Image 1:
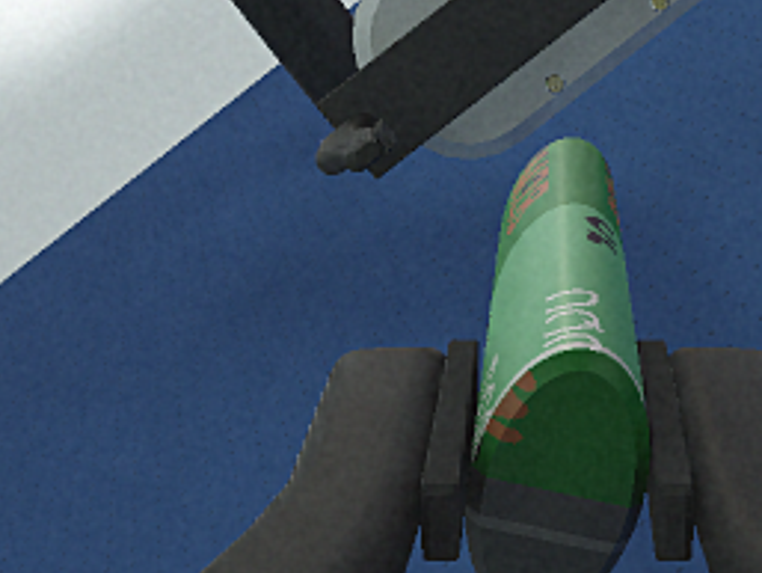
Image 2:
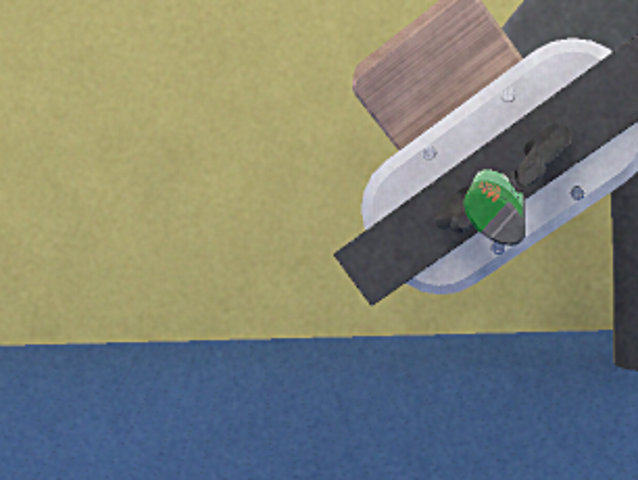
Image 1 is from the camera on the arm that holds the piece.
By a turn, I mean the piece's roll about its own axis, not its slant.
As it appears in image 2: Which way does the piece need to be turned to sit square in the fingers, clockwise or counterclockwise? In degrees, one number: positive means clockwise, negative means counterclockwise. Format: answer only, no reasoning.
13
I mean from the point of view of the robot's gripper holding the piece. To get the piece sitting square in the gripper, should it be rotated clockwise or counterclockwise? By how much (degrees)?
counterclockwise, 13 degrees
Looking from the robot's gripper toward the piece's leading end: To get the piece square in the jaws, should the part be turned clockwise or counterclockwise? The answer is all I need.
counterclockwise
